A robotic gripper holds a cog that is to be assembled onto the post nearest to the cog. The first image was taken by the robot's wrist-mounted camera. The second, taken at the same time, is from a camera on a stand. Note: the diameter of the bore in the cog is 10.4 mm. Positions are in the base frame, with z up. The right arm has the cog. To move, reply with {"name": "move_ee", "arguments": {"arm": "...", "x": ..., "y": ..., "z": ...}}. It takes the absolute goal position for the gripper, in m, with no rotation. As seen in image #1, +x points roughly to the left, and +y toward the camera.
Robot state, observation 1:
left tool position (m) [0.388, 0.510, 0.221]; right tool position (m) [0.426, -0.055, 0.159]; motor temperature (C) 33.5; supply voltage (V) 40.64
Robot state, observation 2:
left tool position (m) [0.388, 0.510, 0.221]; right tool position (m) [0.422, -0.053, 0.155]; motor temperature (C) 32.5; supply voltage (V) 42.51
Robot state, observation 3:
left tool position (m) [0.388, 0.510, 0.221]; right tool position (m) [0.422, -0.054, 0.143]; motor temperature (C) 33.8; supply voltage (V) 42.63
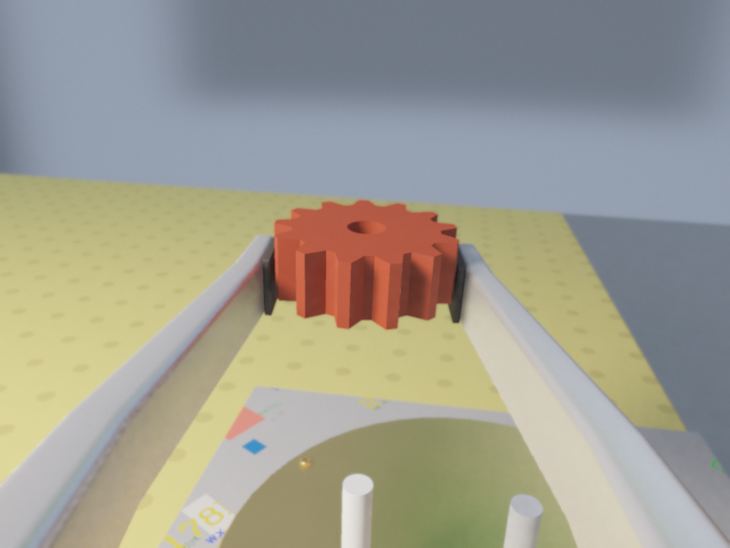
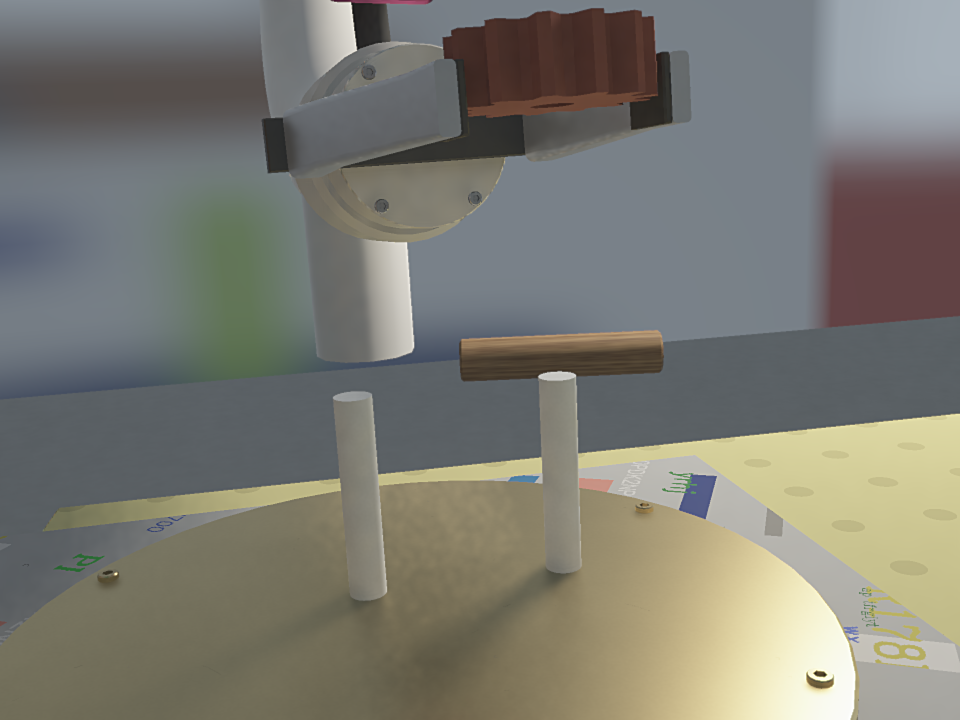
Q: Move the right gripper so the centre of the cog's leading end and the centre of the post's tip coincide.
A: {"name": "move_ee", "arguments": {"arm": "right", "x": 0.422, "y": -0.051, "z": 0.077}}
